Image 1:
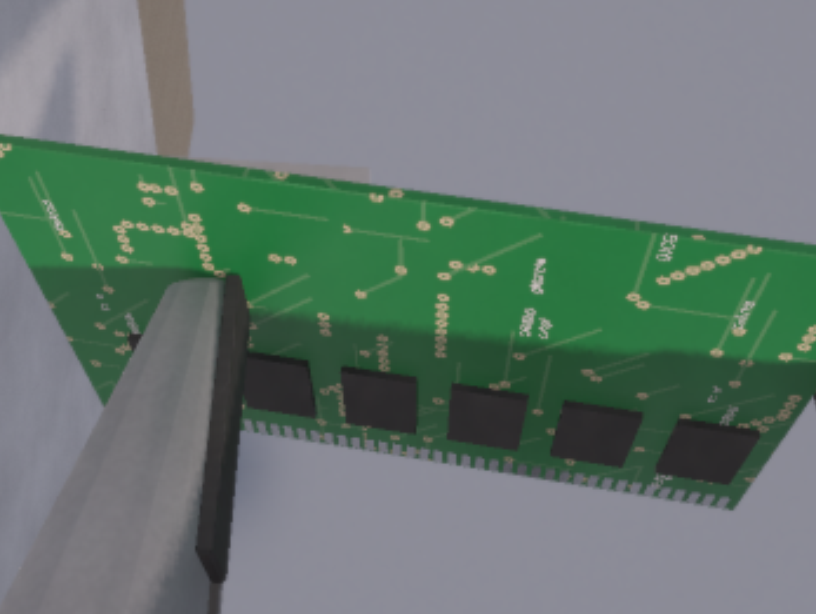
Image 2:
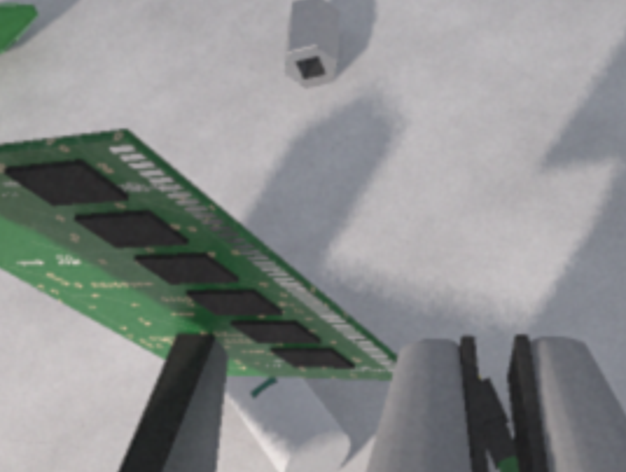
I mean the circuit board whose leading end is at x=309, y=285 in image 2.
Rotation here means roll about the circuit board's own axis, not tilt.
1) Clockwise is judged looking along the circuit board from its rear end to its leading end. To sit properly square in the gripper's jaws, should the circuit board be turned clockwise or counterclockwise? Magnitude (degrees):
Counterclockwise, 11°
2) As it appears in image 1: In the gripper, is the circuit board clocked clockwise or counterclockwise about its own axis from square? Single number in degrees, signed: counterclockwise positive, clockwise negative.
-11
